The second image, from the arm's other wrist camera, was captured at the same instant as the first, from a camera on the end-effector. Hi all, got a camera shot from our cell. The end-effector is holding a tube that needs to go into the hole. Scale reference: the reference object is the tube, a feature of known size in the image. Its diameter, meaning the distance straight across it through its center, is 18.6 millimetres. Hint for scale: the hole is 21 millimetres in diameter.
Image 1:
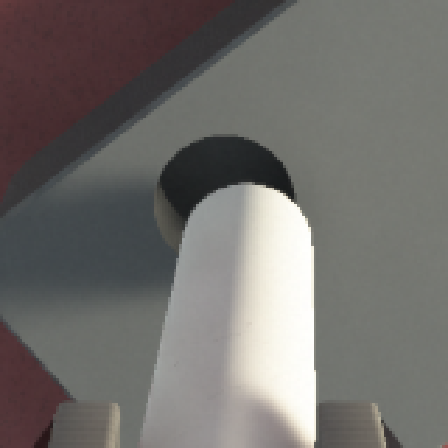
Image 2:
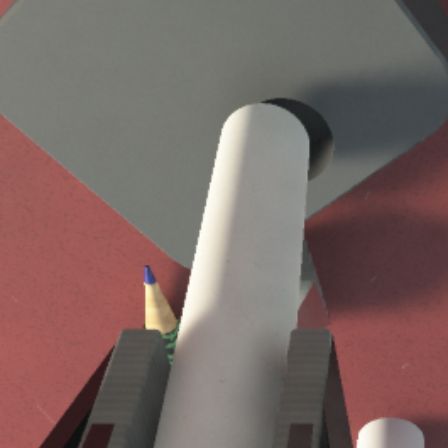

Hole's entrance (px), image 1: (224, 204)
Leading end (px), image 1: (246, 245)
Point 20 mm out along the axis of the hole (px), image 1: (225, 252)
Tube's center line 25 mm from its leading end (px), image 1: (240, 313)
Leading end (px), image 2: (265, 144)
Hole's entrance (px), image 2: (286, 142)
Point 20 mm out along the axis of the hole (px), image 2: (275, 192)
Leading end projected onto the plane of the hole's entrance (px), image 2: (269, 127)
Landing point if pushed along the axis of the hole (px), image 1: (246, 228)
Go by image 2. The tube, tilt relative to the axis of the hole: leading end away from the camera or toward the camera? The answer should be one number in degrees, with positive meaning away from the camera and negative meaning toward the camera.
1
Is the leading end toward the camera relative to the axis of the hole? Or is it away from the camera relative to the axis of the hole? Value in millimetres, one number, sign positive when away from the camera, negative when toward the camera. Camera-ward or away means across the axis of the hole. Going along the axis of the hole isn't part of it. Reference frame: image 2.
-3
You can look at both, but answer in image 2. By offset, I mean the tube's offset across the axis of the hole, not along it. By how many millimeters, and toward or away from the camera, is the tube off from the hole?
3 mm toward the camera.
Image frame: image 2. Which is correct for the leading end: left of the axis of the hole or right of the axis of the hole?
Left
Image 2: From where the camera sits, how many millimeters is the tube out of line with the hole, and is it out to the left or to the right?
4 mm, to the left
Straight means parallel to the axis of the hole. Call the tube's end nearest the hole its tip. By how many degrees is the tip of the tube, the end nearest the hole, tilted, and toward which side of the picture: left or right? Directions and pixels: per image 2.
3° to the left
